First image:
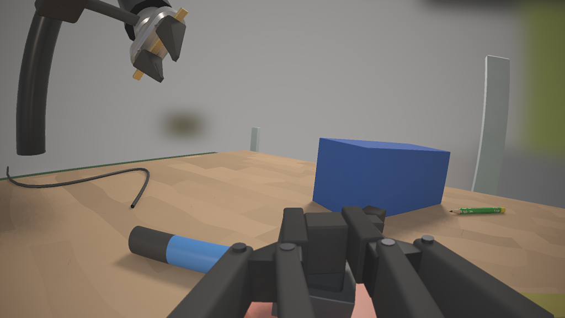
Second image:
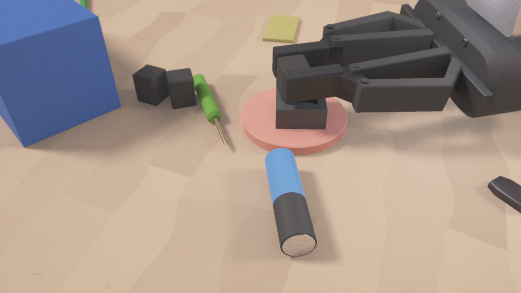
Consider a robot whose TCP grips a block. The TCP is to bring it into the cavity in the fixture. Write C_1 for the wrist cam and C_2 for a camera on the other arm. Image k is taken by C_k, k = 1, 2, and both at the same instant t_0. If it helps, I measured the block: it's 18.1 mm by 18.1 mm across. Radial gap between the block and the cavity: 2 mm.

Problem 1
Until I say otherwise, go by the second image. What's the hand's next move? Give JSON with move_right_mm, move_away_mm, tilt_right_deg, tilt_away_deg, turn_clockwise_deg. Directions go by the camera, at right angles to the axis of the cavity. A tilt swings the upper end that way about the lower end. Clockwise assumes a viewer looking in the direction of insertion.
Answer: {"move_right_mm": 5.9, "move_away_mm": 0.3, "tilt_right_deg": -1, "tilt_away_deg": 6, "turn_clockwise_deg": 14}

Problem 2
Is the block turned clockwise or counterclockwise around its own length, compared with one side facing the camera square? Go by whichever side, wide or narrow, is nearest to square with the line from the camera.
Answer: Counterclockwise
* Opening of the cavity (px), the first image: (320, 275)
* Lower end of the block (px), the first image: (322, 264)
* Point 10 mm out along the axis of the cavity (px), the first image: (323, 256)
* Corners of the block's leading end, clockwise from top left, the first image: (304, 256), (337, 255), (343, 272), (306, 274)
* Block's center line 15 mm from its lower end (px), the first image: (324, 235)
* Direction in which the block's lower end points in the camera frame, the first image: [0.01, 0.99, 0.15]
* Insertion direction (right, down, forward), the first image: [-0.09, 0.98, 0.16]
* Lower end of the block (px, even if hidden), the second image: (292, 92)
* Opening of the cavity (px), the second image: (300, 95)
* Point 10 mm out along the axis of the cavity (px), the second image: (301, 82)
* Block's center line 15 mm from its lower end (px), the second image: (293, 73)
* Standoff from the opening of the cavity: 3 mm
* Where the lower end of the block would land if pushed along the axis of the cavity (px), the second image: (291, 95)
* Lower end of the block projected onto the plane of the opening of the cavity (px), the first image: (322, 269)
